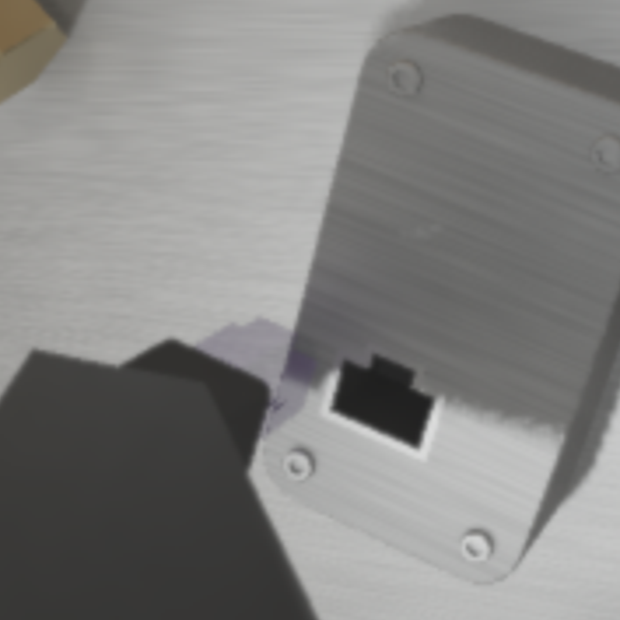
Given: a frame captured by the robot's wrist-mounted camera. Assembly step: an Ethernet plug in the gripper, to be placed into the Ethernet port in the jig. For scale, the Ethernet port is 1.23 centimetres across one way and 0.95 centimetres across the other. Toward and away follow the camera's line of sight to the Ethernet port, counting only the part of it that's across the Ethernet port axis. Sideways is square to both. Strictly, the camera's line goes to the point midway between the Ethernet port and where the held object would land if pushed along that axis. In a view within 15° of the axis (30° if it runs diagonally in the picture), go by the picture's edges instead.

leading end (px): [268, 364]
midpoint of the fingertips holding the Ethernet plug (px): [94, 474]
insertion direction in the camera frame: [0.50, -0.29, 0.81]
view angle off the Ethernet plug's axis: 32 deg
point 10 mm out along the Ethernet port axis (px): [348, 434]
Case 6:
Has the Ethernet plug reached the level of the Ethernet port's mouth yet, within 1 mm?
no
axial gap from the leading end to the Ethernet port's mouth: 0.29 cm
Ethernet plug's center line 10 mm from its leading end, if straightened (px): [229, 391]
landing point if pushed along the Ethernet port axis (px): [279, 357]
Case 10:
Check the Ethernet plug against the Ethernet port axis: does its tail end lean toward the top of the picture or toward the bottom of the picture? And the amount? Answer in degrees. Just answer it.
1 deg up
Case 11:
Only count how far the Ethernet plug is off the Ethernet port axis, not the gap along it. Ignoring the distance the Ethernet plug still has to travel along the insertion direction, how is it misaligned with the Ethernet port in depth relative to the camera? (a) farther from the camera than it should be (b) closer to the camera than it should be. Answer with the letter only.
a
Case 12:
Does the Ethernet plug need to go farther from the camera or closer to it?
Closer to the camera, by 7.2 mm.
